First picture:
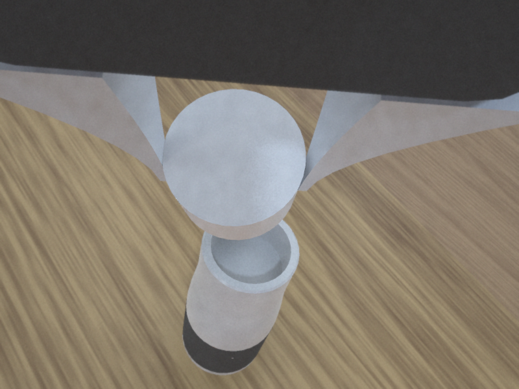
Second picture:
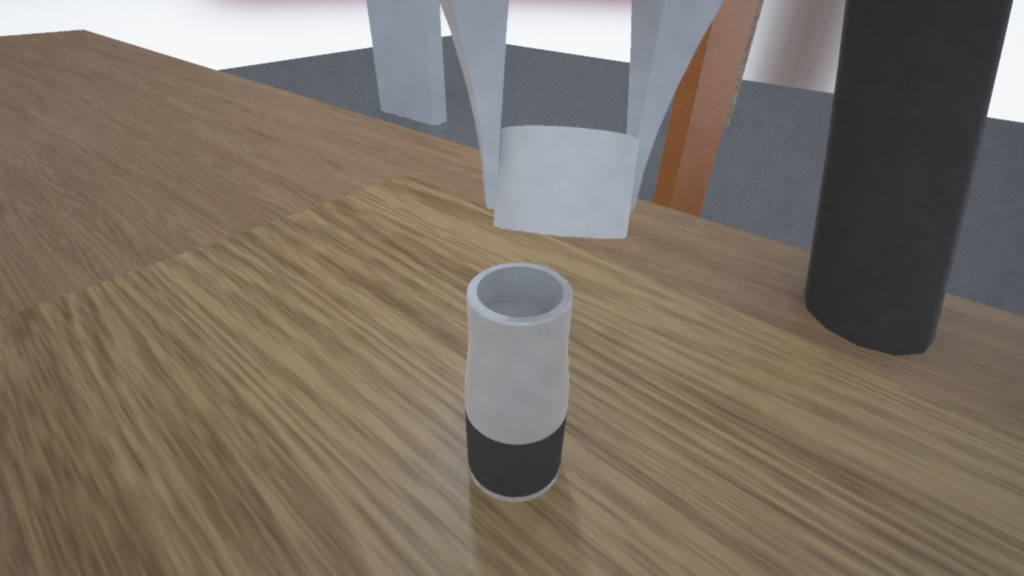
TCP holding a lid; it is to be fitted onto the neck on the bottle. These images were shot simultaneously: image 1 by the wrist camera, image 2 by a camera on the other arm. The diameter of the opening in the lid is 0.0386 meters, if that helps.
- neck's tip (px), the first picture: (251, 246)
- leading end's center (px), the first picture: (237, 180)
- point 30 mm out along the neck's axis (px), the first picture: (265, 202)
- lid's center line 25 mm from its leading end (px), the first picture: (234, 158)
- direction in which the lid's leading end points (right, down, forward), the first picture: [-0.01, 0.23, 0.97]
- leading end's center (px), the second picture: (559, 230)
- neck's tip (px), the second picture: (520, 290)
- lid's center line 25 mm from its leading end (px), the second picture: (567, 147)
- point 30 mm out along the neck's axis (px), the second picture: (522, 214)
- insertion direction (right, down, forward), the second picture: [-0.02, 0.82, 0.58]
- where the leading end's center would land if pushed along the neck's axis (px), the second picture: (553, 302)
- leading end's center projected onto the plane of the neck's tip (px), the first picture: (227, 223)

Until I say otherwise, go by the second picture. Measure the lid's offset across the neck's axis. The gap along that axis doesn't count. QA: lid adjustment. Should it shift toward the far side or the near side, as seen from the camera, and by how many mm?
Far side, 6.2 mm

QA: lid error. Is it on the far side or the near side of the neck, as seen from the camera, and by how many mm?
Near side, 6.2 mm

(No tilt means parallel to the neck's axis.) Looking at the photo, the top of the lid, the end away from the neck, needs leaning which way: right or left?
left

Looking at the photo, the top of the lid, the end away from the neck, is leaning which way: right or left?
right

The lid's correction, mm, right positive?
-11.8 mm

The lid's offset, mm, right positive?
11.8 mm

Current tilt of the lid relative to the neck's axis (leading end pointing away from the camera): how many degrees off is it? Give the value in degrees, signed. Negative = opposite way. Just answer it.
-24.0

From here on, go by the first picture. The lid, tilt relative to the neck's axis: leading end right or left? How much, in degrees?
right, 3.6 degrees

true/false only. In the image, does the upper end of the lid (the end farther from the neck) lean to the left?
true
